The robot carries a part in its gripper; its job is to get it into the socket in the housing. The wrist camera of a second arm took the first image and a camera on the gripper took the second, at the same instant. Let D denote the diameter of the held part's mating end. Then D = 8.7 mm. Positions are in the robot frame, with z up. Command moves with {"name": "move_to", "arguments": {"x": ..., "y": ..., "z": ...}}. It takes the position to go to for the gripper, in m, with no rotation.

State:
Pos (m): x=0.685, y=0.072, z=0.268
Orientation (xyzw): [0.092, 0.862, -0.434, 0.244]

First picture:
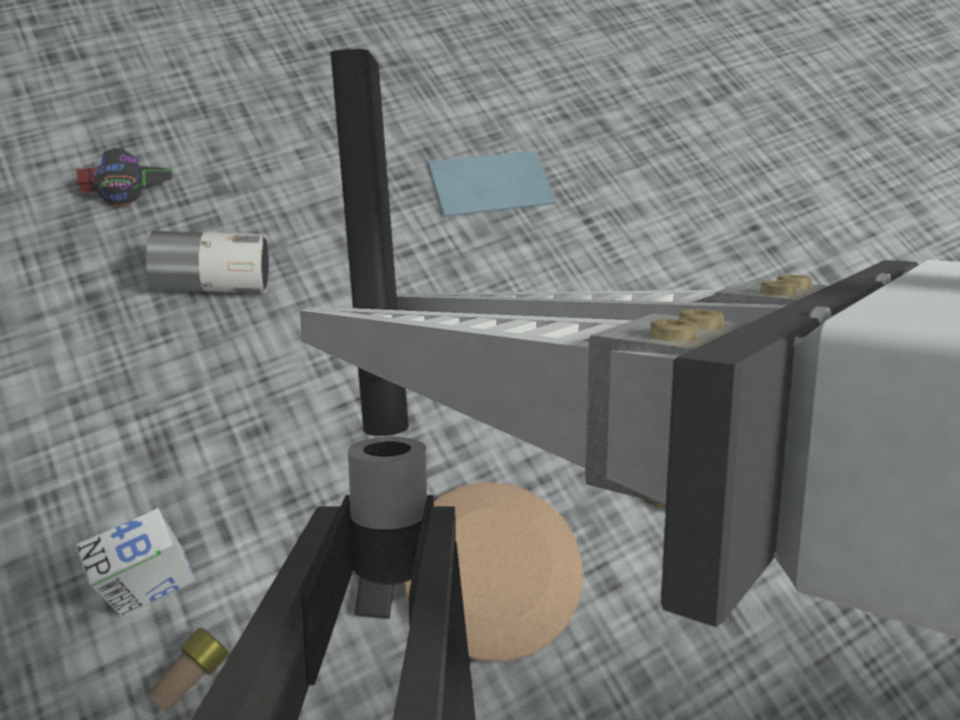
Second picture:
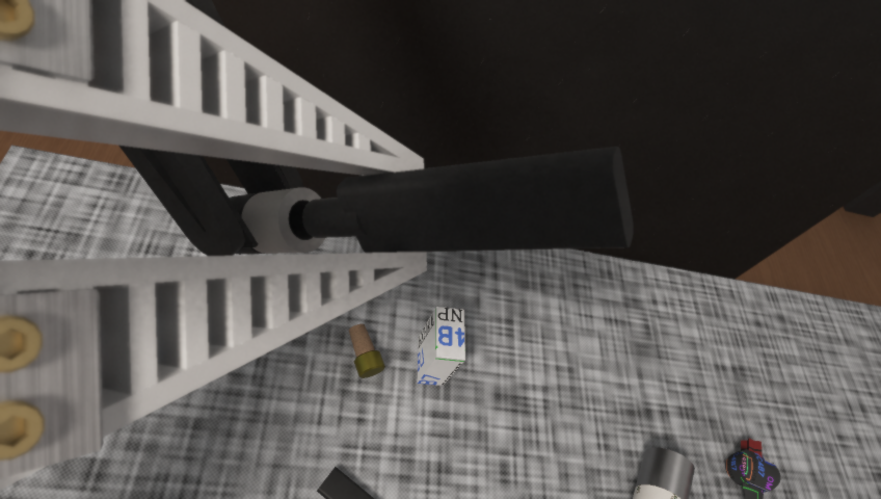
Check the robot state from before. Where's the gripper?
x=0.685, y=0.072, z=0.268
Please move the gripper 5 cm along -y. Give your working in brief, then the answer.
Now at x=0.685, y=0.072, z=0.268
Move by x=0.000, y=-0.050, z=0.000
x: 0.685 + 0.000 = 0.685
y: 0.072 - 0.050 = 0.022
z: 0.268 + 0.000 = 0.268
=> {"name": "move_to", "arguments": {"x": 0.685, "y": 0.022, "z": 0.268}}
